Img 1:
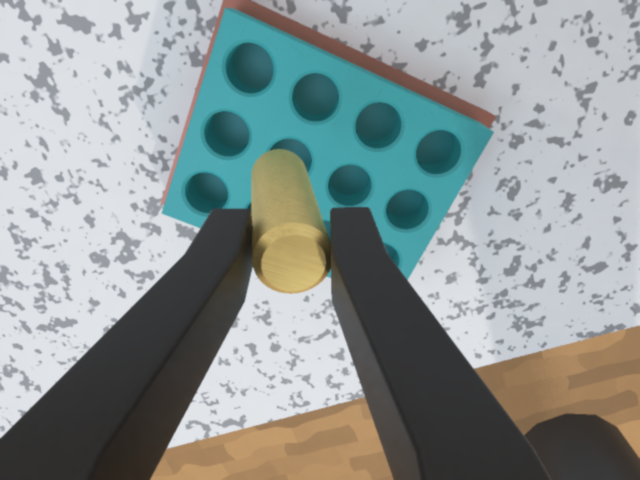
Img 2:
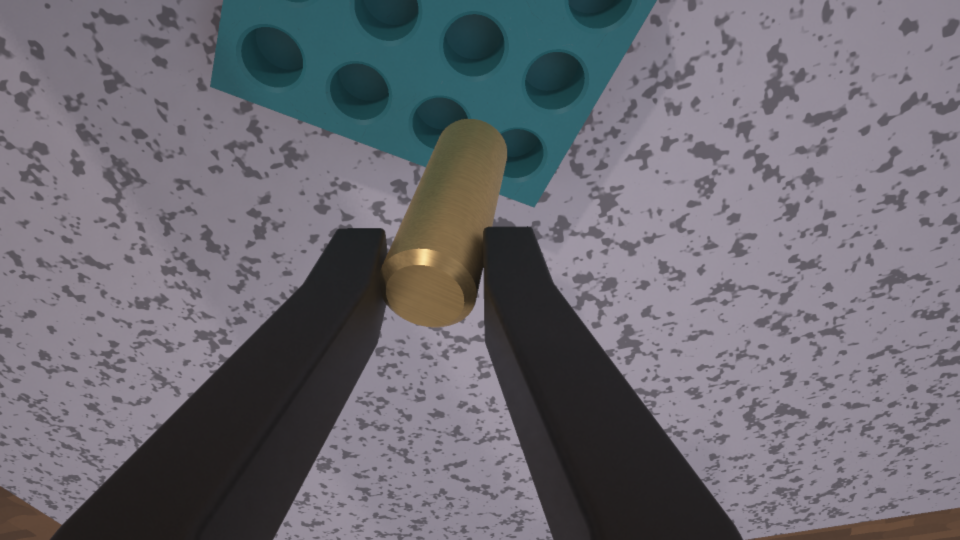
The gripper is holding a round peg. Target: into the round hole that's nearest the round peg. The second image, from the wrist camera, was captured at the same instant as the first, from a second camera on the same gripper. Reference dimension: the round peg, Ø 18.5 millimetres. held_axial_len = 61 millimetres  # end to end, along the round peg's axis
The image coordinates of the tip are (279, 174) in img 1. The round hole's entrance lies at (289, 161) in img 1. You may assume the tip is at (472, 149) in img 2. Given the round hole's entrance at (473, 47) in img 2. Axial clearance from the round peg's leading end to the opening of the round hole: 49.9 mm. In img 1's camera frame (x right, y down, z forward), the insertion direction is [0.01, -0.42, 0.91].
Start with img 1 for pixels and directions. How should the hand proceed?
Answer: Swing the round peg's tail end 8.1° left and 2.1° up in the image, pivoting on its tip. Move the round peg 9 mm down in the image. Then guide it straight in.
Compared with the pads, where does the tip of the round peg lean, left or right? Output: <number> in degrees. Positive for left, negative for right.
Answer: 8.0
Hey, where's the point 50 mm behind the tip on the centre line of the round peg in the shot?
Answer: (290, 241)
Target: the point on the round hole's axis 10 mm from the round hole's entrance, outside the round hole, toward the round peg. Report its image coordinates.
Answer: (287, 167)
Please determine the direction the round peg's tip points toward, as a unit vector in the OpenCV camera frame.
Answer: [-0.13, -0.45, 0.88]
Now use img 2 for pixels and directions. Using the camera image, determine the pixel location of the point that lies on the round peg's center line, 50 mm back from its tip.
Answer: (436, 261)
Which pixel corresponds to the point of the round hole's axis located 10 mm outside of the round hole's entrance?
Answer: (473, 58)
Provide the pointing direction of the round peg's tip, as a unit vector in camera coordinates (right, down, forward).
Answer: [0.15, -0.60, 0.79]
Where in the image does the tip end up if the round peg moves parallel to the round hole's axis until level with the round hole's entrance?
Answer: (473, 76)
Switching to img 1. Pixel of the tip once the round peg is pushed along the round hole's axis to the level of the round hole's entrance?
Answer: (289, 140)
